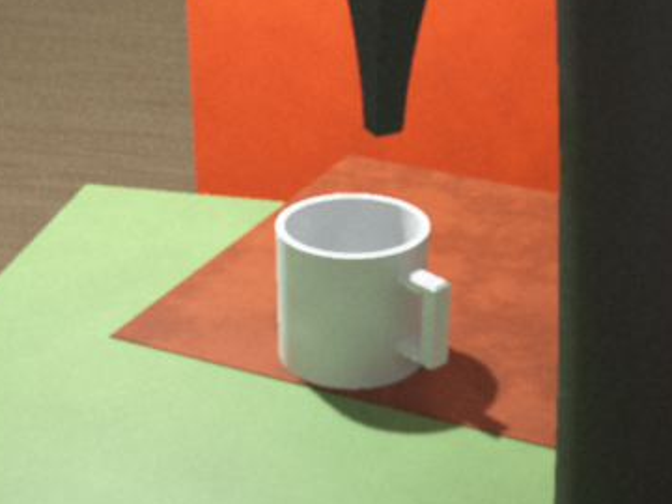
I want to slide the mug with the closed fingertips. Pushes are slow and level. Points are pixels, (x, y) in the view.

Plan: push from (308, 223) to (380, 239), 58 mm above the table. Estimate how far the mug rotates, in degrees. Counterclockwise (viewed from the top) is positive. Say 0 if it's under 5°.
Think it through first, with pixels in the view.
In the view, it goes mostly right.
The center of mass is at (359, 303). Projected to the push's height, it's at (359, 266).
The push's line passes above the center of mass.
Pushing right, above the center of mass, turns it clockwise.
Answer: -25
